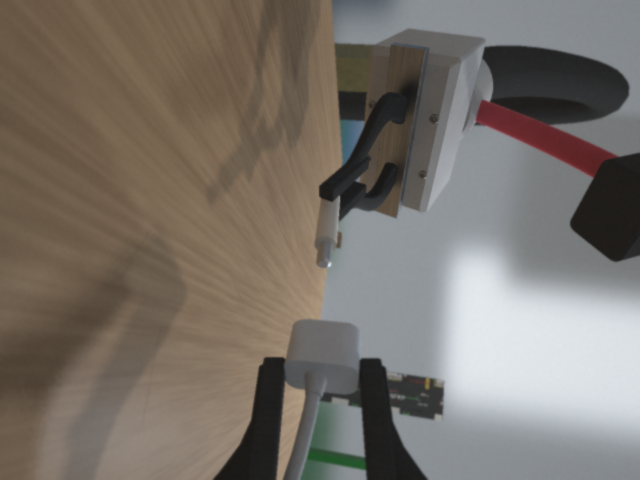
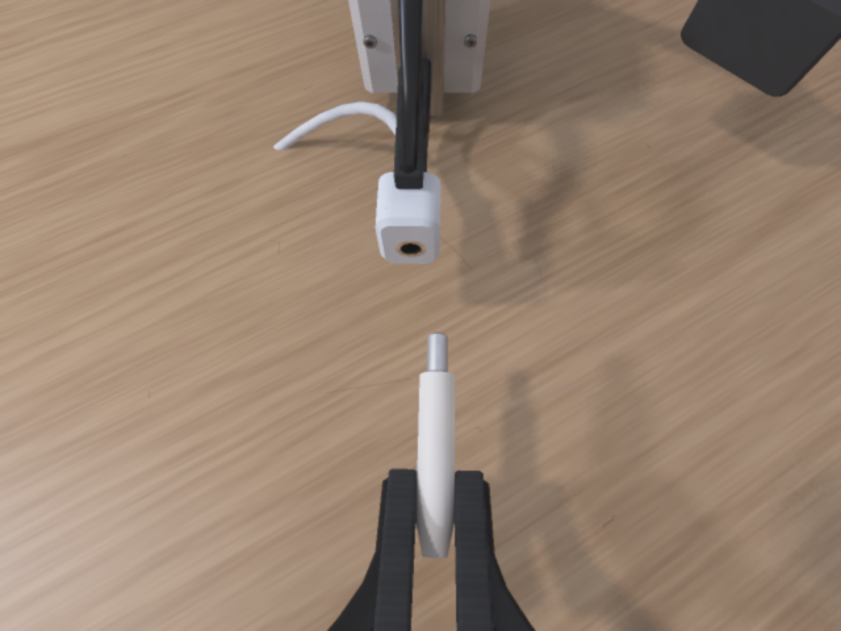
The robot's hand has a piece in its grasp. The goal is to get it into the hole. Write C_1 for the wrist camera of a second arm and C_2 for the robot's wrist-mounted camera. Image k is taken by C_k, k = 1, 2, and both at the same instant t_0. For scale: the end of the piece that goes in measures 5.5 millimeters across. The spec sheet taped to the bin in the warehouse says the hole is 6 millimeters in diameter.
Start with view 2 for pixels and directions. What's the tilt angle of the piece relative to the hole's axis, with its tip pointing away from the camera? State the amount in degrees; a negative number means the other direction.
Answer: -2
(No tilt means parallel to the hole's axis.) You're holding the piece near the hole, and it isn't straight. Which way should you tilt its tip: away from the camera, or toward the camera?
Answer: away
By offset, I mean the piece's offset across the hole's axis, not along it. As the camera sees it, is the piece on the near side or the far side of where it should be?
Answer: the far side
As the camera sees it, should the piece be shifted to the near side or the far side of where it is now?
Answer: the near side
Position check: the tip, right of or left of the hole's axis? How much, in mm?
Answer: Right, 7.8 mm
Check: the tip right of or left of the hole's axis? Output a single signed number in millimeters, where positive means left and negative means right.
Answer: -7.8
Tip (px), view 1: x=323, y=264
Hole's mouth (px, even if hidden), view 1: x=322, y=332
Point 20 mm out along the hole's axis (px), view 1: x=328, y=287
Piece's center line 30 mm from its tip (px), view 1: x=328, y=215
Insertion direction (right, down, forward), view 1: [-0.12, 0.65, -0.75]
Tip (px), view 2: x=437, y=334
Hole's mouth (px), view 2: x=410, y=249
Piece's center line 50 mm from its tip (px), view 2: x=434, y=547
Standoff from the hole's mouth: 24.2 mm
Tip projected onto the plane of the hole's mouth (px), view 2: x=438, y=253
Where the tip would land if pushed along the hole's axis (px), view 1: x=314, y=317
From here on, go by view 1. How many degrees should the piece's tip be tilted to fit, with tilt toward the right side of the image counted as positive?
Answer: -2°
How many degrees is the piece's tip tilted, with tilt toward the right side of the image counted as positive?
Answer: 2°
